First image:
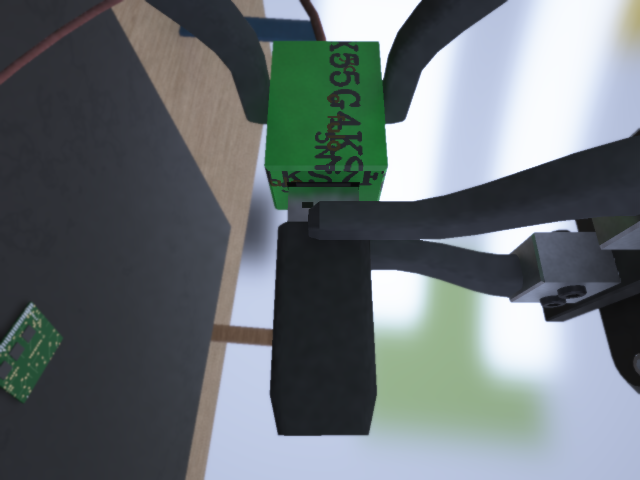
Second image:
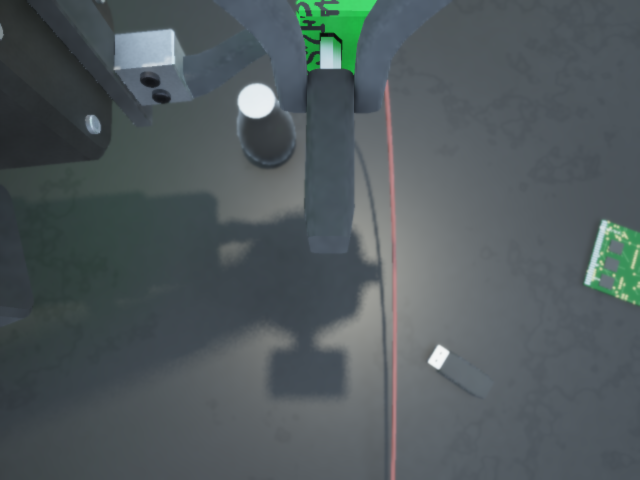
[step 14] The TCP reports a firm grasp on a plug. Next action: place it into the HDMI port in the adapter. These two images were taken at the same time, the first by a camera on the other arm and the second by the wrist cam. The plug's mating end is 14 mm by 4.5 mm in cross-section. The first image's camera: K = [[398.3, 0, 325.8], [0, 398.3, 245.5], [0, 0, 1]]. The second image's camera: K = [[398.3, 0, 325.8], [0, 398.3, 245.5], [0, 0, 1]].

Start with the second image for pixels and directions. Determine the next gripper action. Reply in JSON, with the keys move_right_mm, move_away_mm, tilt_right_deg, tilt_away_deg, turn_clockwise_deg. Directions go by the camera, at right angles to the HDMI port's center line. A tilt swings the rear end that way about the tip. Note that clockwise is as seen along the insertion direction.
{"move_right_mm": 0.0, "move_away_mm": 0.1, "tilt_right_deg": 0, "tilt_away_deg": 0, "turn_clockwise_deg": 0}
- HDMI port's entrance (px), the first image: (323, 188)
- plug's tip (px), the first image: (323, 191)
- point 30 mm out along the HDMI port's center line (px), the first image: (322, 335)
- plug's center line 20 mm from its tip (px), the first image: (323, 285)
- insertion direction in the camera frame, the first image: [0.00, -0.92, 0.38]
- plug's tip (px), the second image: (330, 58)
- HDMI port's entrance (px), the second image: (330, 56)
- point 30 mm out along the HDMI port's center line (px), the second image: (329, 174)
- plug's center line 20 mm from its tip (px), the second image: (330, 135)
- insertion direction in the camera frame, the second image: [0.01, -0.97, 0.25]
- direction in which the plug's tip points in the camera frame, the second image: [0.01, -0.97, 0.25]
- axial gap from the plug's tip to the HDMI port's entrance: 0.7 mm
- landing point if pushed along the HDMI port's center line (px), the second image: (330, 56)
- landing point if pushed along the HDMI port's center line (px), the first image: (323, 188)
